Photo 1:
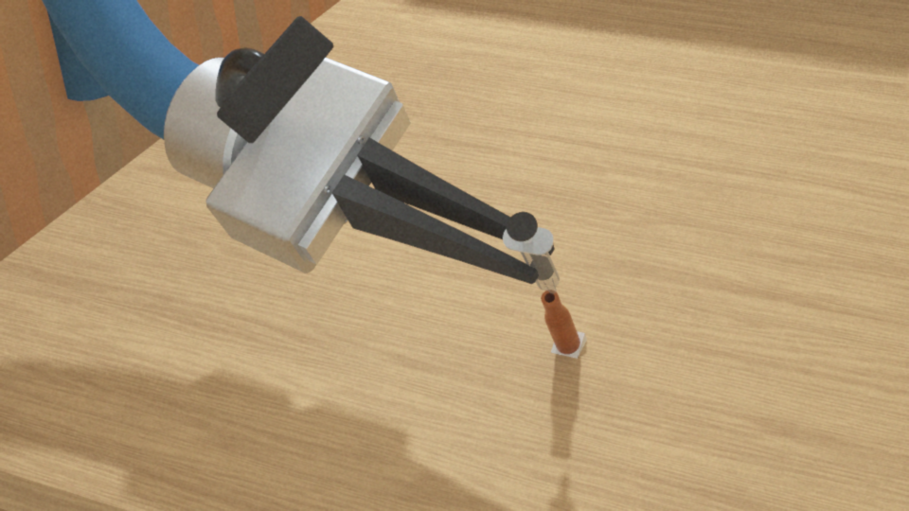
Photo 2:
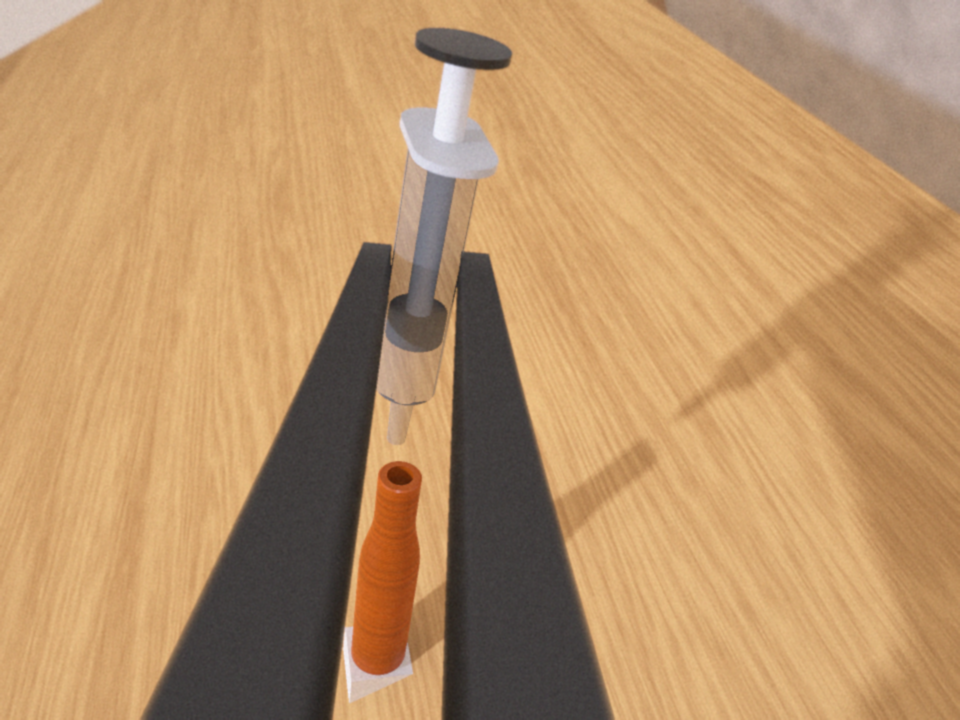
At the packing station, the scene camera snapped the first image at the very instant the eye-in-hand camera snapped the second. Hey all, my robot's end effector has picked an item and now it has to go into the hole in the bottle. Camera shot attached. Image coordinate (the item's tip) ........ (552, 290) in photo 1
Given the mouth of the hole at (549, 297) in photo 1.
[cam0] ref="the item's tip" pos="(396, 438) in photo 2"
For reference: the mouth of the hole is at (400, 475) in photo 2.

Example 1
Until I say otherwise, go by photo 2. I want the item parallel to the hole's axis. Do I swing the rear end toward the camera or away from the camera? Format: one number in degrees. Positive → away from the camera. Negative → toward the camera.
0

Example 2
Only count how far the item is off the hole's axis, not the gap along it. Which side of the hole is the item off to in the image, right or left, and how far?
Left, 1.9 mm

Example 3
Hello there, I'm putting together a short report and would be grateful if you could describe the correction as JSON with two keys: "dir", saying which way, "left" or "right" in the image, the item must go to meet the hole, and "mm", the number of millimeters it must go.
{"dir": "right", "mm": 1.9}

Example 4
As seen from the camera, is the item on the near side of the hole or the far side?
far

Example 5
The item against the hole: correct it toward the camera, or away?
toward the camera
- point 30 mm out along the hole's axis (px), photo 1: (540, 274)
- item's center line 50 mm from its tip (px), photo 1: (535, 253)
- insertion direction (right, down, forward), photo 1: [0.22, 0.43, 0.87]
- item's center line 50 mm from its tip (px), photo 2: (431, 235)
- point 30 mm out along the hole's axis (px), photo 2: (413, 368)
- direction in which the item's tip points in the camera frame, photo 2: [-0.19, 0.79, 0.59]
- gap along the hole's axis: 8.4 mm
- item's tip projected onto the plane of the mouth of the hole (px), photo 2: (392, 466)
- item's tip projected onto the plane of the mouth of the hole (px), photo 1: (555, 296)

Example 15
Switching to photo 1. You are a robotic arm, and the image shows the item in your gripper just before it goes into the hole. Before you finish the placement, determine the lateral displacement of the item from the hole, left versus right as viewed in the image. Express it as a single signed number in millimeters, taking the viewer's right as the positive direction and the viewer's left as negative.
+3.0 mm

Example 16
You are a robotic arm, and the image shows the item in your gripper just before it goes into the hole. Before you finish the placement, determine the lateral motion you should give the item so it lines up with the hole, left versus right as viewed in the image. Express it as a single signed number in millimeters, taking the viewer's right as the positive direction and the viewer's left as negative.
-3.0 mm
